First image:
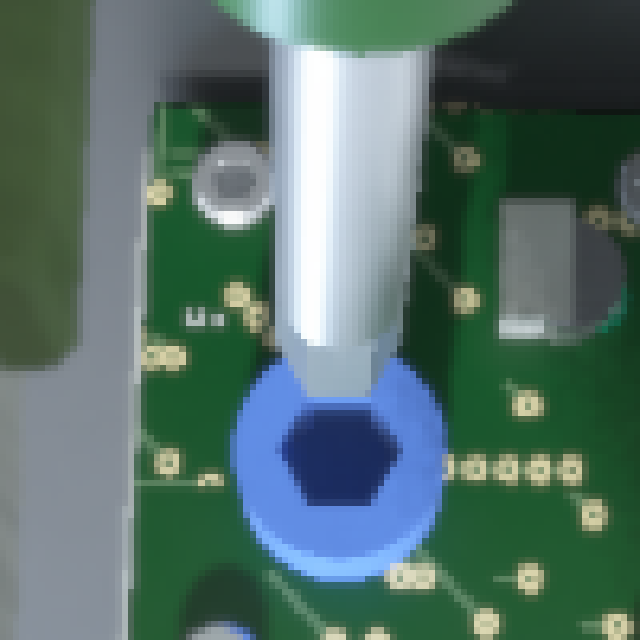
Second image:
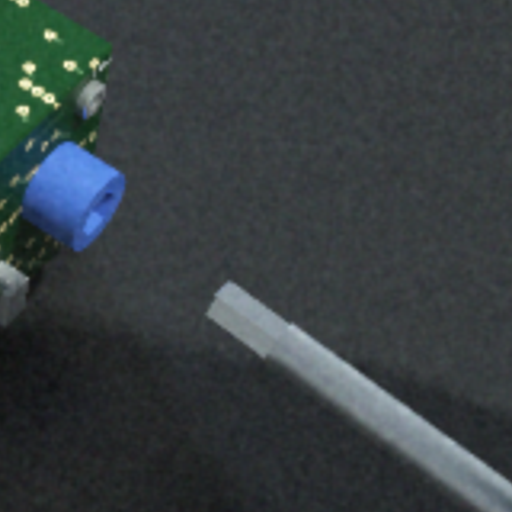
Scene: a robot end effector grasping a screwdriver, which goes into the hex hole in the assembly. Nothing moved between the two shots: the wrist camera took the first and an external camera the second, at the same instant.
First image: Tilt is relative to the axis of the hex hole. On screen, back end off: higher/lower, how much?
Higher, 5°
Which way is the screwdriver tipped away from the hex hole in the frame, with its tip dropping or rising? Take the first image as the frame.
dropping
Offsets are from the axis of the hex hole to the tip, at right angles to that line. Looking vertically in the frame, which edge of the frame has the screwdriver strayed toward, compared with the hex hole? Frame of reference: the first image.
The top edge
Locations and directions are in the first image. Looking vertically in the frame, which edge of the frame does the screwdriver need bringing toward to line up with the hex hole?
The bottom edge
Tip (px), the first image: (338, 344)
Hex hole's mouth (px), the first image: (339, 449)
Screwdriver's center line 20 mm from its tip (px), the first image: (344, 214)
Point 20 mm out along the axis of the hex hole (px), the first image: (335, 377)
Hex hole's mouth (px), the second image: (99, 212)
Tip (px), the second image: (217, 298)
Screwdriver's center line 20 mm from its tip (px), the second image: (341, 389)
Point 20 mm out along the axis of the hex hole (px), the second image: (222, 291)
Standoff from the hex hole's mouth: 19.6 mm
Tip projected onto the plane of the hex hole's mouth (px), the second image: (97, 221)
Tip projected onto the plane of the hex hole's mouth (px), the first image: (341, 418)
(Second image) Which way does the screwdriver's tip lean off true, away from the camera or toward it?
Toward
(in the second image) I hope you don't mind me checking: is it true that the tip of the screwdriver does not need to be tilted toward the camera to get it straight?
Yes
